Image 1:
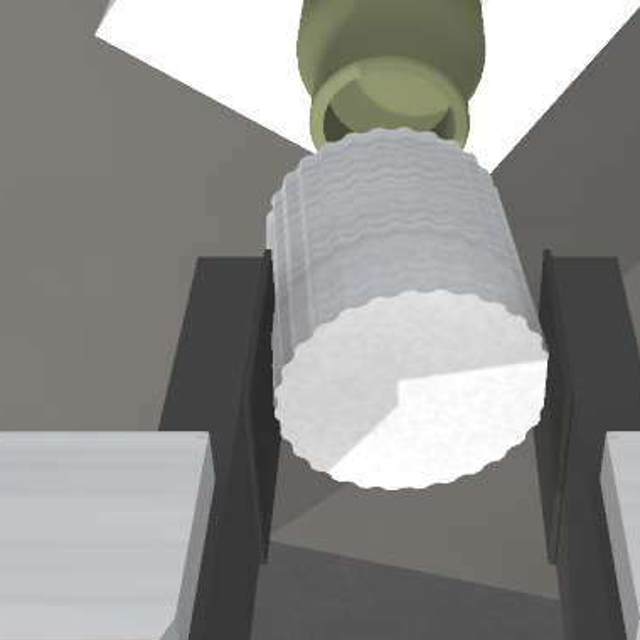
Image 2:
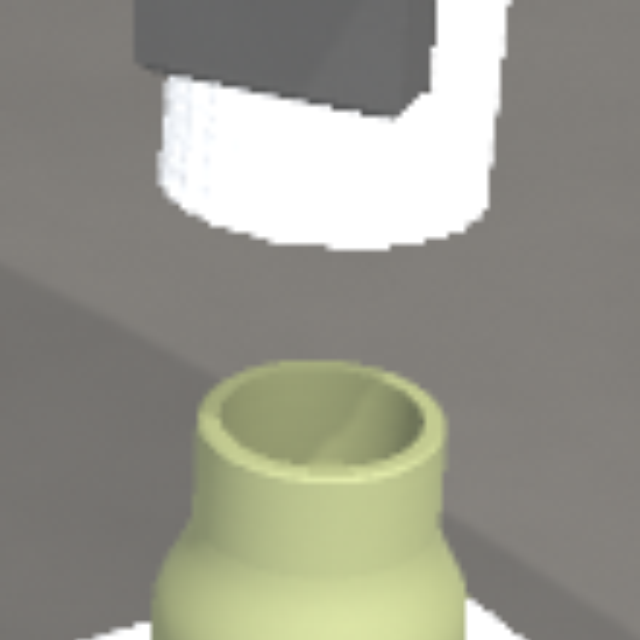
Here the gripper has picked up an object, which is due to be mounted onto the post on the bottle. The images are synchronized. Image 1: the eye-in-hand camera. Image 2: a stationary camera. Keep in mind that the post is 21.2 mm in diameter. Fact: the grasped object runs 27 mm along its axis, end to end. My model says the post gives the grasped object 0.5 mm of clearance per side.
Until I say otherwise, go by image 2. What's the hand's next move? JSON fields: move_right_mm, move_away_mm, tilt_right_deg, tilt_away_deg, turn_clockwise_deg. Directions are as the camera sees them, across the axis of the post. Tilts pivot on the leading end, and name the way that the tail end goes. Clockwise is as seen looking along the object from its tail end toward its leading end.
{"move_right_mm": 1.0, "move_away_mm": -0.1, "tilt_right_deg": -2, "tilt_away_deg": -7, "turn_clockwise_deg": 0}
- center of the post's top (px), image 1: [389, 127]
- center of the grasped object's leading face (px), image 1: [384, 224]
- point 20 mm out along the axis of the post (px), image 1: [387, 223]
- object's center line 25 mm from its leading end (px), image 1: [413, 383]
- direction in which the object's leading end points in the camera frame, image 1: [-0.13, -0.54, 0.83]
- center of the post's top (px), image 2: [321, 417]
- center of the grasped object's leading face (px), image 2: [322, 189]
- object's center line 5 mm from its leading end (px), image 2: [327, 131]
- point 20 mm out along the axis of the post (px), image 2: [333, 205]
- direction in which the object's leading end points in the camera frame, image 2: [-0.06, 0.88, 0.46]
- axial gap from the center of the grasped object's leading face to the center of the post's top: 21.5 mm
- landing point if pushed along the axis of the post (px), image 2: [309, 416]
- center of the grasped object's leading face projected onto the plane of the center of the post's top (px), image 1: [387, 120]
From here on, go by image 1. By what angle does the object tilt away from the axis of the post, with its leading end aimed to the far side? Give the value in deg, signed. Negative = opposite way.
0.6
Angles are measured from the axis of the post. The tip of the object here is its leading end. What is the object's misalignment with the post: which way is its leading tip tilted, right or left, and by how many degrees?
Left, 7.3 degrees
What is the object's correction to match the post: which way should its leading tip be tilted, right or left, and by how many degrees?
Right, 7.3 degrees
